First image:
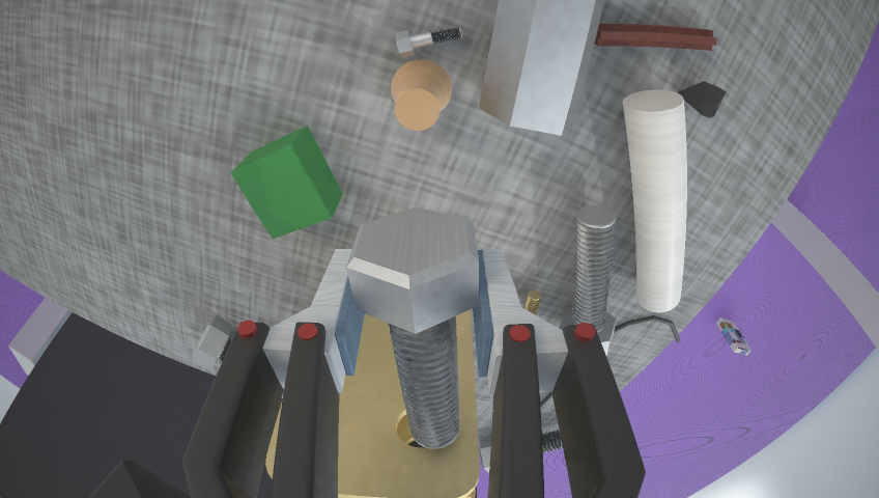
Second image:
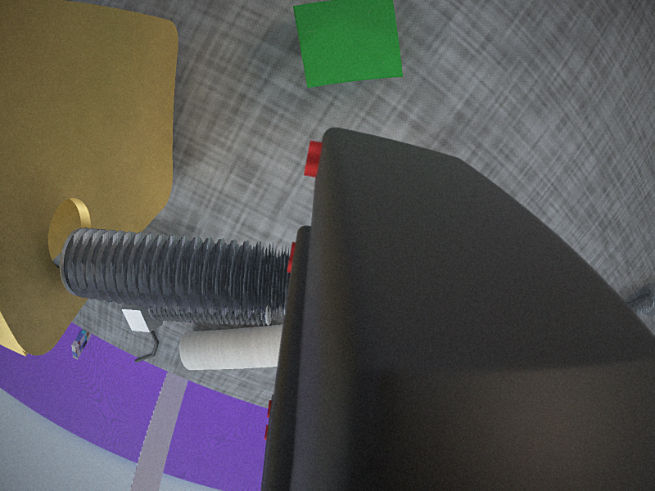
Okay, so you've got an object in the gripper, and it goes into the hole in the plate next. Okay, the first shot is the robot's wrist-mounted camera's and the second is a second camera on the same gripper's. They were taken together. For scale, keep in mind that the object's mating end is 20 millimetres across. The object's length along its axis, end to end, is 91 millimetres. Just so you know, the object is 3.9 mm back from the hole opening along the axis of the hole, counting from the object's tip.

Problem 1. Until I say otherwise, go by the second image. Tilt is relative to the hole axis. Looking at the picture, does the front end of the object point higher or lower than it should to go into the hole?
lower
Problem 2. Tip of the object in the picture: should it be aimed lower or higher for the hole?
higher
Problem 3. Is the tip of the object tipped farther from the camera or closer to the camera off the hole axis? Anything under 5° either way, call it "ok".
ok
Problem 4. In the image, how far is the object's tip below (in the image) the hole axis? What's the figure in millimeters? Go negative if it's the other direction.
7
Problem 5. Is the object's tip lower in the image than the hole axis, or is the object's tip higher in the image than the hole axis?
lower
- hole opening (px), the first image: [421, 425]
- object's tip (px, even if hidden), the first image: [435, 429]
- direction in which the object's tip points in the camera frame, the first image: [0.06, 0.84, 0.54]
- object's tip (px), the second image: [78, 261]
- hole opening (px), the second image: [71, 234]
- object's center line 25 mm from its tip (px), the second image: [151, 270]
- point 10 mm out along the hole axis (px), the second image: [96, 239]
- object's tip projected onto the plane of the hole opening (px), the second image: [68, 259]
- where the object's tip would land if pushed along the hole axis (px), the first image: [435, 433]
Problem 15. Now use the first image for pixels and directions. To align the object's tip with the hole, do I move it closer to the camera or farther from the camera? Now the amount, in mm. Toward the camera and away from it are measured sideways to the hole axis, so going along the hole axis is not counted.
4 mm farther
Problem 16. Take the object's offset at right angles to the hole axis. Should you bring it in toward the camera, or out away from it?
Out away from it
